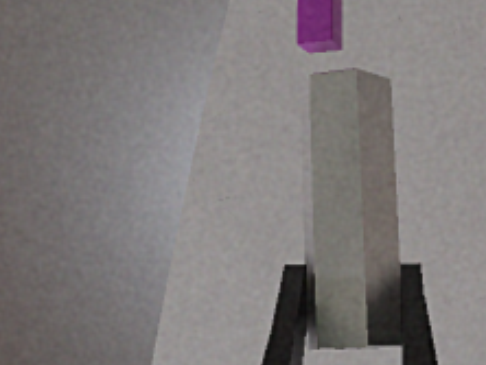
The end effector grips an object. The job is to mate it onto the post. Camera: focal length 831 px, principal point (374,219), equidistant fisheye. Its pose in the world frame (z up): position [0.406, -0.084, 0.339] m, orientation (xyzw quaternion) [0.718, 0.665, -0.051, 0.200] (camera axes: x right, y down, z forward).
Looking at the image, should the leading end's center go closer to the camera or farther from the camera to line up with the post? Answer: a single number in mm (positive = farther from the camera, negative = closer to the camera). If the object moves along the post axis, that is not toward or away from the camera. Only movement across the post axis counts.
-0.4
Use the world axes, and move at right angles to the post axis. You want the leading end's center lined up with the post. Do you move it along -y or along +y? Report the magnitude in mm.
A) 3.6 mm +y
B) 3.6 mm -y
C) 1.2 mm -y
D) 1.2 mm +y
B
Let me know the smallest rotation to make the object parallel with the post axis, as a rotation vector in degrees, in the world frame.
[1, 5, -4]
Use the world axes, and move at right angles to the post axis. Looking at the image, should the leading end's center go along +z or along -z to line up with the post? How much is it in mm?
+z, 1.9 mm
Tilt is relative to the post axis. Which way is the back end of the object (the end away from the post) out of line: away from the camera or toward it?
Toward it
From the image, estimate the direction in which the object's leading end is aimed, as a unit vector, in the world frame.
[-0.93, -0.07, -0.37]
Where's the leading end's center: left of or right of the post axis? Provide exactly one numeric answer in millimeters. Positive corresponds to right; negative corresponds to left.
4.1
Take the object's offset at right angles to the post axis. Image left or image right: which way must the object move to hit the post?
Image left
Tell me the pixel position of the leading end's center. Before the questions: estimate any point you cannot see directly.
(344,83)
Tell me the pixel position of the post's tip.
(320,47)
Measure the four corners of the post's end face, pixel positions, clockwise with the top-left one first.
(295,43), (332,40), (343,50), (308,53)
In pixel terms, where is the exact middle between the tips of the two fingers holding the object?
(353,277)
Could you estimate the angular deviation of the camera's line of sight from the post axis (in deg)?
74.1°
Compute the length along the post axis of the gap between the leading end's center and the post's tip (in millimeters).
6.3 mm
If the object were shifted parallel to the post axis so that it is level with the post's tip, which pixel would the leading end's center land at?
(344,47)
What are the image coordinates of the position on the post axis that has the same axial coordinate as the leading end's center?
(320,83)
